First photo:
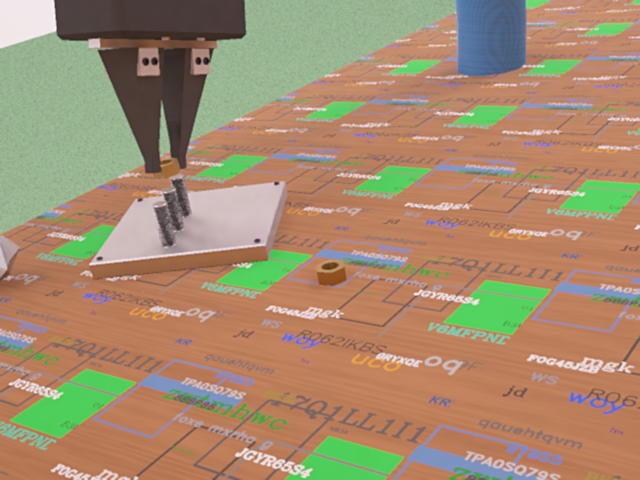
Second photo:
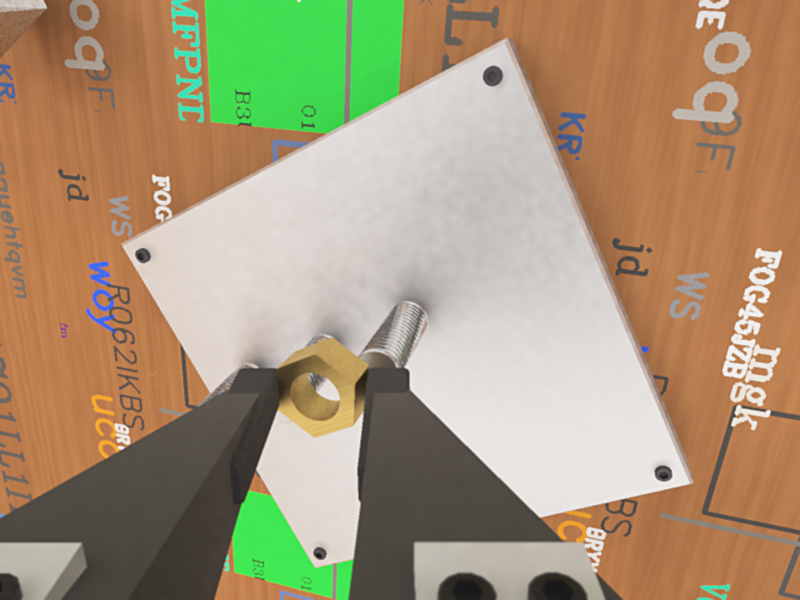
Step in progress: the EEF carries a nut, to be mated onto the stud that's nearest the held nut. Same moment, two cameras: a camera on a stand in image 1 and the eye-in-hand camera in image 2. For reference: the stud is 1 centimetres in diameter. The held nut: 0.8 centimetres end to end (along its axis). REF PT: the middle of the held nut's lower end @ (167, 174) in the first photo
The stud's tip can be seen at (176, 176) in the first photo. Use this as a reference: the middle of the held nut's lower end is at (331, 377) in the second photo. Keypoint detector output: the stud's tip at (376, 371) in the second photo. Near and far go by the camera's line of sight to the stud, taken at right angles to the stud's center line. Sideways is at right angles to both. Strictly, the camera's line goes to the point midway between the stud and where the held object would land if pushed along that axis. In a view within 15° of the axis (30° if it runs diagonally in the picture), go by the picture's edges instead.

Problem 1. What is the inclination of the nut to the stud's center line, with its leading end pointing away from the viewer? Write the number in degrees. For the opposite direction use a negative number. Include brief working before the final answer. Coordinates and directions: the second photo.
Leading end at (331, 377)
10 mm back along its center line: (311, 401)
If it were straight, that would be at (313, 402)
The difference has a component of 0.0 px away from the viewer
At about 4.26 px/mm, that's 0.0 / 4.26 = 0.0 mm
Its rear end leans asin(0.0 / 10) = 0° that way
Final answer: 0
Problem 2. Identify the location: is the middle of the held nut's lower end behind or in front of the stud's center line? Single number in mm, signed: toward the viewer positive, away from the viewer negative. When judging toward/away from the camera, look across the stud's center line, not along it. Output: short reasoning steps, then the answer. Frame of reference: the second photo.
The second photo: leading end at (331, 377), stud at (376, 371)
The first photo: leading end at (167, 174), stud at (176, 176)
Let g be the gap along the axis, d the offset away from the second photo's camera, and s the offset to the right in the second photo
s ≈ -6.8 mm
In the second photo it looks 6.1 mm out along the axis: 0.53 g + 0.84 d + 0.04 s = 6.1
In the first photo it looks 2.8 mm out along the axis: 0.96 g - 0.29 d + 0.08 s = 2.8
Solving: g = 4.9 mm, d = 4.5 mm
Final answer: -4.5
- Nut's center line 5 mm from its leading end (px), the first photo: (165, 167)
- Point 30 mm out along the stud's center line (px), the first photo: (166, 133)
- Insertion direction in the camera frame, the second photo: [0.25, -0.35, 0.90]
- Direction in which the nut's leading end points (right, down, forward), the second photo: [0.28, -0.33, 0.90]
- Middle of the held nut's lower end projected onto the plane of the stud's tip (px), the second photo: (339, 367)
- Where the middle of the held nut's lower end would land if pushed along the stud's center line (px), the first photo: (169, 180)
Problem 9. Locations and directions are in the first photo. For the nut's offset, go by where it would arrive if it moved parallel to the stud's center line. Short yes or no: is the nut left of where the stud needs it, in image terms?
Yes
